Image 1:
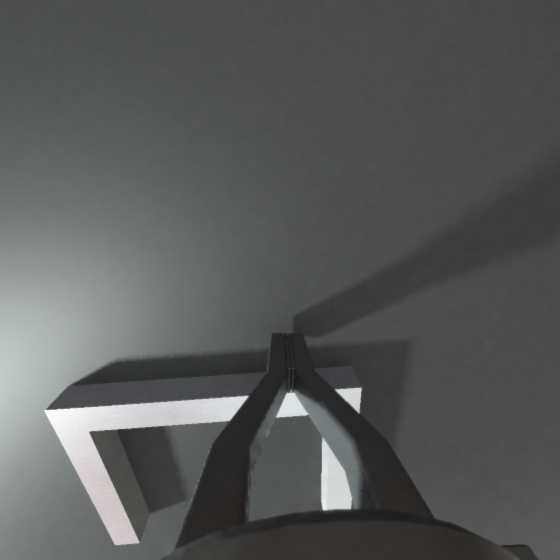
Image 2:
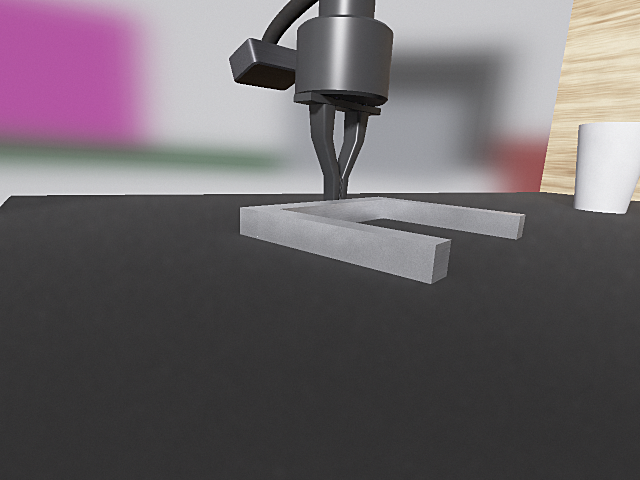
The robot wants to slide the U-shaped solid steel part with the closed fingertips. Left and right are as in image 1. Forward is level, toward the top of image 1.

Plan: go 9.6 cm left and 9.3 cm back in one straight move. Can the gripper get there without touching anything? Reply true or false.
false
